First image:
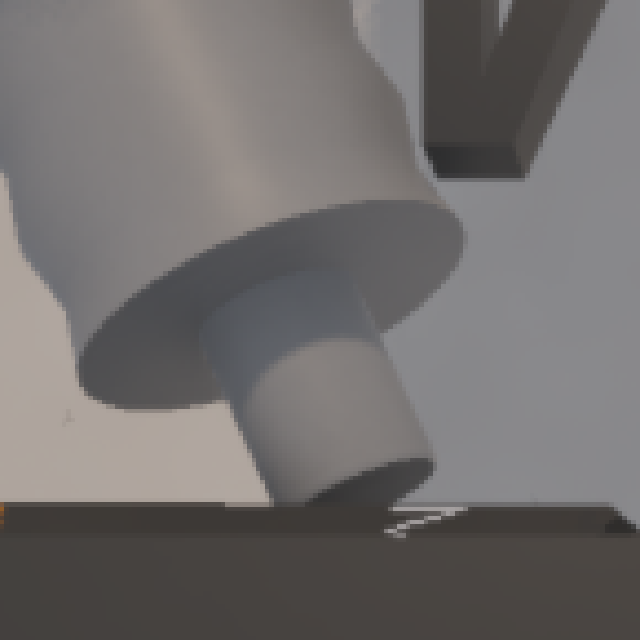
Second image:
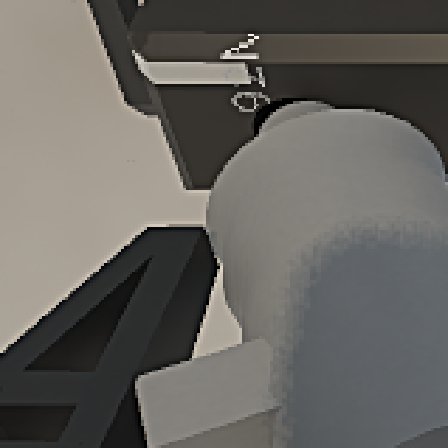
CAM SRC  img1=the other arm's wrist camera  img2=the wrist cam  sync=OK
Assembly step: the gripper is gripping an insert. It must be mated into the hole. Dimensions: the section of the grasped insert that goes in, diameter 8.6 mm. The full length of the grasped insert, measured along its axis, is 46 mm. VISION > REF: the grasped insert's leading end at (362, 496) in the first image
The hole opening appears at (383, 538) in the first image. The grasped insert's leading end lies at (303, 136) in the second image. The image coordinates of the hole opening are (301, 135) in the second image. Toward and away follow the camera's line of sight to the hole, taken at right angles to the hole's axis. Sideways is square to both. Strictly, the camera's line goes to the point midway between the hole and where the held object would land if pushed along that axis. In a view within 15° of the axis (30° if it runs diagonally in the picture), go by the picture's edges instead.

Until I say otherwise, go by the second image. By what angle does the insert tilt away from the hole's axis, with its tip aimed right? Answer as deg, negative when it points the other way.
-22.8
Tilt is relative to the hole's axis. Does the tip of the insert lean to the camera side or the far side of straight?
It leans to the far side, by 11.8°.
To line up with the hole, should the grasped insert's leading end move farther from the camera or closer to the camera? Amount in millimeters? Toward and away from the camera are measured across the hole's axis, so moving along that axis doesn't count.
1.7 mm farther
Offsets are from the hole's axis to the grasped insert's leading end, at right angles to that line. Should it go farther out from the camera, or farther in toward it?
Farther out from the camera, 1.7 mm.
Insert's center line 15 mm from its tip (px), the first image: (245, 240)
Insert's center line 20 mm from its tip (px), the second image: (357, 274)
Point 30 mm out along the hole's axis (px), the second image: (218, 379)
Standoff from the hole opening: 1.9 mm
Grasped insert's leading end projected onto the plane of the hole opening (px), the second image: (307, 123)
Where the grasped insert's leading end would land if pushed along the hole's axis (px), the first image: (361, 533)
